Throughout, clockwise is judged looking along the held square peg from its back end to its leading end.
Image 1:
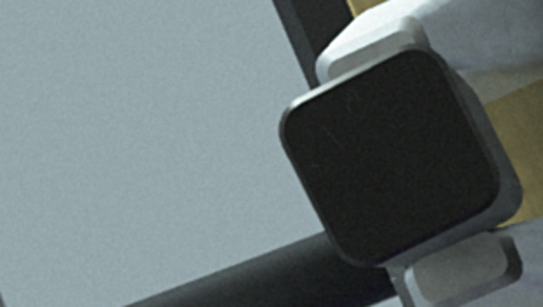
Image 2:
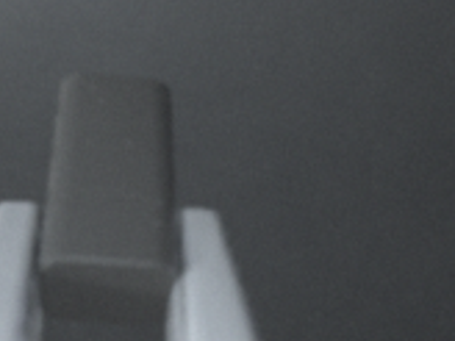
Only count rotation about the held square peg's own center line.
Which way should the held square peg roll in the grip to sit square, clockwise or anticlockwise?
Anticlockwise
